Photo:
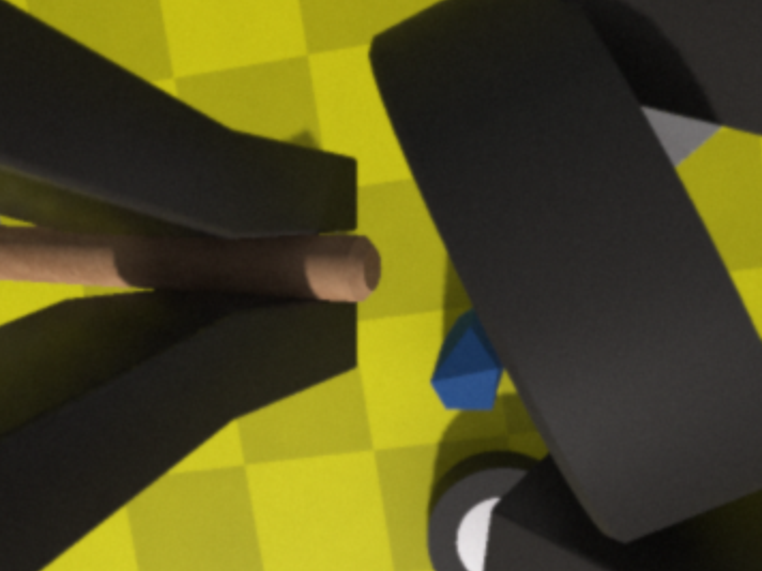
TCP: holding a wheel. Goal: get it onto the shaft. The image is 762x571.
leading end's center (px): (489, 281)
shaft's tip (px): (372, 268)
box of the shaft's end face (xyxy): [363, 247, 381, 290]
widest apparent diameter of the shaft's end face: 44 px
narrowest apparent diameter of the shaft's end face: 18 px
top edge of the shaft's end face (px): (373, 246)
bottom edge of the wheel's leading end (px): (615, 538)
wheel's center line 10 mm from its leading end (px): (601, 229)
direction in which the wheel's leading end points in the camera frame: [-0.87, 0.44, 0.21]
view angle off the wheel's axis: 86°
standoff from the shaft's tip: 15.4 mm
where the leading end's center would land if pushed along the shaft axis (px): (323, 273)
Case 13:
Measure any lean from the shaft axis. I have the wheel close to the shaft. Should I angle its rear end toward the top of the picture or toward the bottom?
Bottom
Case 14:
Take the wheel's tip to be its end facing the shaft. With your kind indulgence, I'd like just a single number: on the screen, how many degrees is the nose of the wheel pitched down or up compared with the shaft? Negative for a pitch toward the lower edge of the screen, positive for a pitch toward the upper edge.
-28°
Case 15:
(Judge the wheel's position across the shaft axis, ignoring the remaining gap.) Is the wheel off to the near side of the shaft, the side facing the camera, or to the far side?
near
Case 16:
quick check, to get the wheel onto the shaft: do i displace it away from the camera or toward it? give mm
away from the camera, 10.9 mm
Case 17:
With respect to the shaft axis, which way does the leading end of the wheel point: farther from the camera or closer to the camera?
closer
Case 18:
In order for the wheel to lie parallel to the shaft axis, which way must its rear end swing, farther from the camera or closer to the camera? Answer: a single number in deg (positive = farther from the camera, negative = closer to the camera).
-13
